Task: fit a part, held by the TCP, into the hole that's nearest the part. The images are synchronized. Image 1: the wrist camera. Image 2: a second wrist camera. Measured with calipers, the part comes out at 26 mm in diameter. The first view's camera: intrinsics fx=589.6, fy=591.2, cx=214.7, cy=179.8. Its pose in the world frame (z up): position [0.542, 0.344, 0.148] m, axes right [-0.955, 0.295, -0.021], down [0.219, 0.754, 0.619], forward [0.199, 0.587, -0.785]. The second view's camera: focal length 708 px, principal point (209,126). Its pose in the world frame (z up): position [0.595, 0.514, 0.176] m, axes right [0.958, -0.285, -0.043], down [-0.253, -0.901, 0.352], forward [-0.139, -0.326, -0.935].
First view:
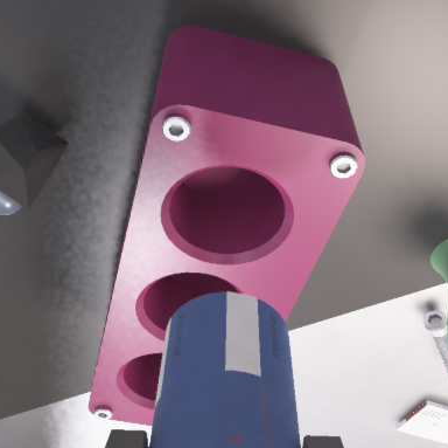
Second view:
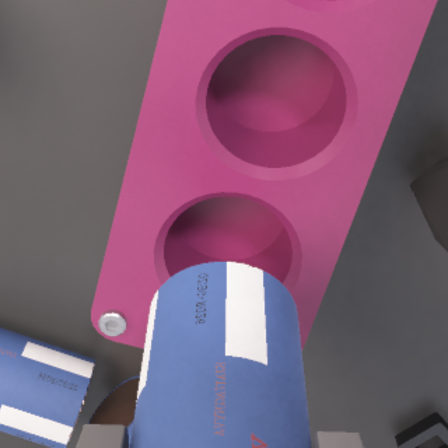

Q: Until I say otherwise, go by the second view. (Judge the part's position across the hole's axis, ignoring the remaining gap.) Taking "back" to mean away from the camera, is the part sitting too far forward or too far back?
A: too far forward
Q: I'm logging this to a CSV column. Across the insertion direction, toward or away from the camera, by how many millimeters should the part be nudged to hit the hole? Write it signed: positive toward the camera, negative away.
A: -6.6
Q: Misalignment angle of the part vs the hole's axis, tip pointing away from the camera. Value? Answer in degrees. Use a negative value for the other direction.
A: -8.8
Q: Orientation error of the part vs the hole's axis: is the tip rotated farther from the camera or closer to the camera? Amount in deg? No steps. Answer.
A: Closer, 8.8°
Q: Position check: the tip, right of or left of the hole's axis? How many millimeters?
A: Left, 0.4 mm
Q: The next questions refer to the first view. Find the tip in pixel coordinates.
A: (227,338)
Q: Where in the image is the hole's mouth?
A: (227,218)
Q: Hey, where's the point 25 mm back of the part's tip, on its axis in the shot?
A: (225,443)
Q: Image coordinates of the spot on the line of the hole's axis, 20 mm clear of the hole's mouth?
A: (226,280)
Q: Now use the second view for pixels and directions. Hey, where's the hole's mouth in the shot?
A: (227,259)
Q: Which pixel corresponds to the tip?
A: (223,317)
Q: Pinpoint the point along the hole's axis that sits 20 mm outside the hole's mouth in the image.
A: (225,313)
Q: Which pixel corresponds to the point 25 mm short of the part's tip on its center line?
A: (221,442)
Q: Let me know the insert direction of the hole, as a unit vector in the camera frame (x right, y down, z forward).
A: [0.04, -0.35, 0.94]
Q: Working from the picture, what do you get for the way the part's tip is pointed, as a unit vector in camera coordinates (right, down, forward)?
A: [0.03, -0.49, 0.87]
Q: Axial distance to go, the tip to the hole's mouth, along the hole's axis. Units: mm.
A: 30.4 mm
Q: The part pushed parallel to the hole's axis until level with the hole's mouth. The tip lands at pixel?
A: (226,232)
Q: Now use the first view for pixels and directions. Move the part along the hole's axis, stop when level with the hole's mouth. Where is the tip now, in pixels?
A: (227,238)
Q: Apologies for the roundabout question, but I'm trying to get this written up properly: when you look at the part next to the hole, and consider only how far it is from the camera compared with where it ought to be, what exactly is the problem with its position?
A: It's too far from the camera
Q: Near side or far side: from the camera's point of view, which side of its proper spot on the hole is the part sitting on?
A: Far side
